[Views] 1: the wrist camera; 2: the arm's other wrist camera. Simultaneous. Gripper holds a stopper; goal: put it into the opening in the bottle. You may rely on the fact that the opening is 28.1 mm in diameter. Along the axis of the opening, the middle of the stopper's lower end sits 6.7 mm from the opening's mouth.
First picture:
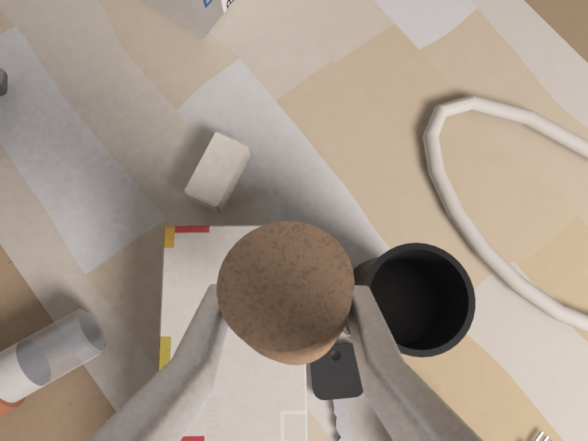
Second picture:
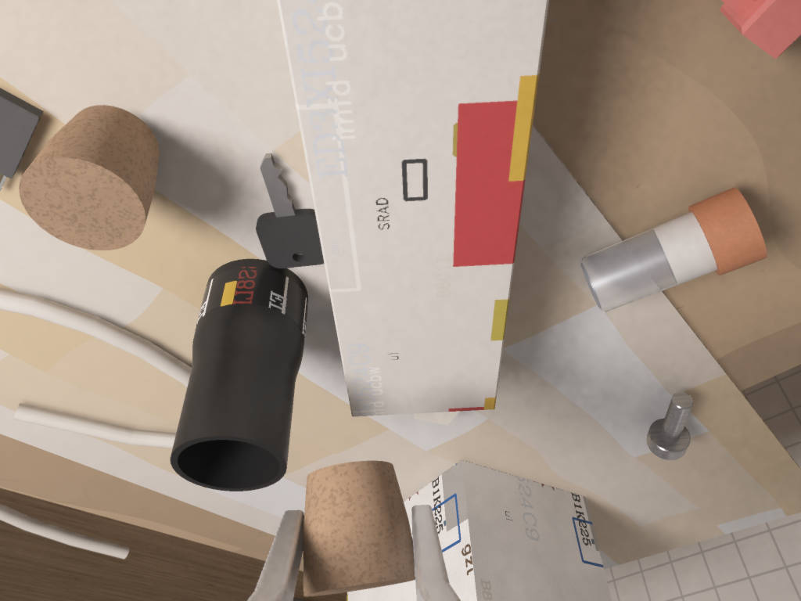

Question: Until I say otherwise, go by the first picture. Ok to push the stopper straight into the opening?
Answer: Not yet. Tilt the stopper's rear end 6° to the right and 16° toward the bottom of the picture, pivoting on its leading end. Move the stopper 34.7 mm to the right and 5.9 mm toward the top of the picture. Then guide it straight in.

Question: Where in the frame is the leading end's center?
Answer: (296, 320)

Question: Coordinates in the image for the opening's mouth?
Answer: (419, 298)

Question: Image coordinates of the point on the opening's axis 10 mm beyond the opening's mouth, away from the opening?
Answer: (430, 296)

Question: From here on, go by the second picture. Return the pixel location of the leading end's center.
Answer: (350, 471)

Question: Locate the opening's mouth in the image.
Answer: (229, 465)

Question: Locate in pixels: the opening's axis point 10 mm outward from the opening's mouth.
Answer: (223, 499)

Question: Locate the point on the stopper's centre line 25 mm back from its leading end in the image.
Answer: (361, 572)

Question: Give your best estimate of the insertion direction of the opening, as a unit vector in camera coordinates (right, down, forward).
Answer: [-0.04, -0.74, 0.68]

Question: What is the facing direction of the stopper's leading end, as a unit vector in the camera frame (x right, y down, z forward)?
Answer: [-0.14, -0.89, 0.44]

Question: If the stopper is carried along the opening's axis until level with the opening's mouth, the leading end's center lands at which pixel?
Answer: (351, 449)

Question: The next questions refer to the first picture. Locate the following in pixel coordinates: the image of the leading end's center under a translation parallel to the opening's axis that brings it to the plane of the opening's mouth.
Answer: (296, 320)

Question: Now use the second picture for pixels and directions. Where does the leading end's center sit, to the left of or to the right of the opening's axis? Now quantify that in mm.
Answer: right, 32.8 mm
